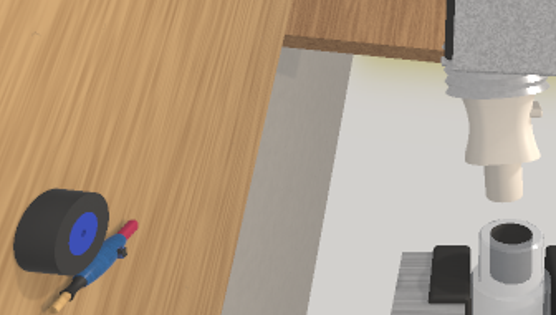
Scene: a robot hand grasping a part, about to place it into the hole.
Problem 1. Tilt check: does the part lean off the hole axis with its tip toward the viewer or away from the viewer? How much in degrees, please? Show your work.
If it were straight, the part would be seen about 65° from end-on
It's seen about 69° from end-on
Its tail end leans 69 - 65 = 4° away from the viewer, so its tip points toward the viewer
=> 4° toward

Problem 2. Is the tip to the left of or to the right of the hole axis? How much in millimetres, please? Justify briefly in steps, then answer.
Tip at (504, 195), hole at (511, 233)
Gap along the axis ≈ 7.5 mm
Pushed straight in, it lands at (504, 232)
Its miss has a component of 7.2 px to the left
Scale that way ≈ 5.29 px/mm
Offset = 7.2 / 5.29 = 1.4 mm
=> 1.4 mm left

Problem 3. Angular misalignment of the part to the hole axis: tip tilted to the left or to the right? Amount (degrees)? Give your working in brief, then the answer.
Tip at (504, 195)
20 mm back along its center line: (497, 90)
If it were straight, that would be at (505, 92)
The difference has a component of 8.4 px to the left
At about 5.5 px/mm, that's 8.4 / 5.5 = 1.5 mm
Its tail end leans asin(1.5 / 20) = 4° that way, so its tip points to the right
=> 4° right
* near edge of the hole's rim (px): (511, 244)
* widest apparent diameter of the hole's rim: 42 px
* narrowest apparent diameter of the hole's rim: 21 px
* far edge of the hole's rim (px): (511, 223)
